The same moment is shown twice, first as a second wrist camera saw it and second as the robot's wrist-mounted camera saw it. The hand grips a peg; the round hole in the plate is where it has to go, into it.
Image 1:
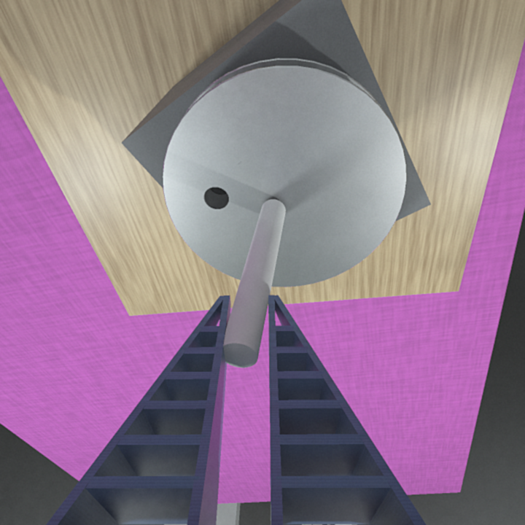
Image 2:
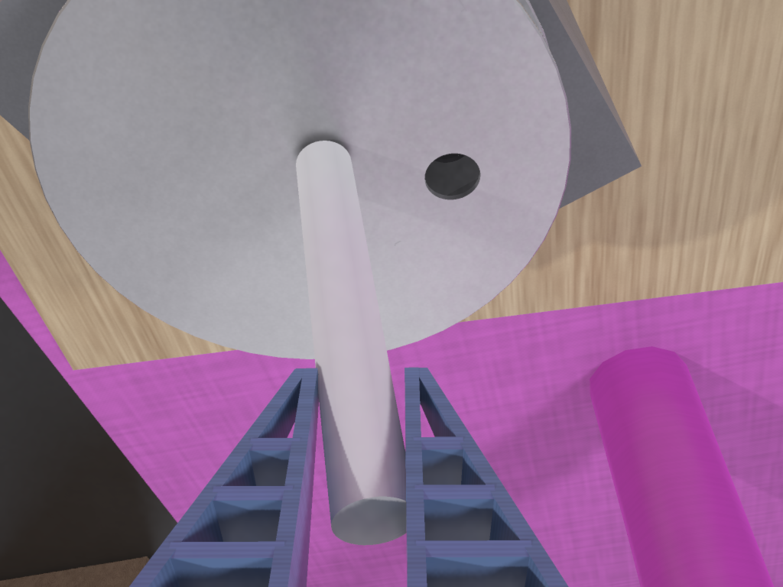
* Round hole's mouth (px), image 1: [216, 198]
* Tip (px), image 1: [273, 210]
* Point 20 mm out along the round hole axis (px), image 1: [210, 220]
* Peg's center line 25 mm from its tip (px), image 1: [266, 239]
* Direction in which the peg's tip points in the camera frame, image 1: [0.15, -0.62, 0.77]
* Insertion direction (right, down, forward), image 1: [0.04, -0.63, 0.78]
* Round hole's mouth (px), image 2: [452, 177]
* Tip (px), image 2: [323, 164]
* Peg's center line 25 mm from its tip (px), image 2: [334, 239]
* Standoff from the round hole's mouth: 2 mm
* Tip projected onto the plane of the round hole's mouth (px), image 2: [324, 160]
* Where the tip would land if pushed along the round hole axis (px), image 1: [273, 208]
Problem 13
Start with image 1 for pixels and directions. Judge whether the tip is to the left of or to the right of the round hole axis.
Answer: Right
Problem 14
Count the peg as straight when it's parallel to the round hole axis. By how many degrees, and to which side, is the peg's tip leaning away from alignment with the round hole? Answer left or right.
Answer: 6 degrees, right
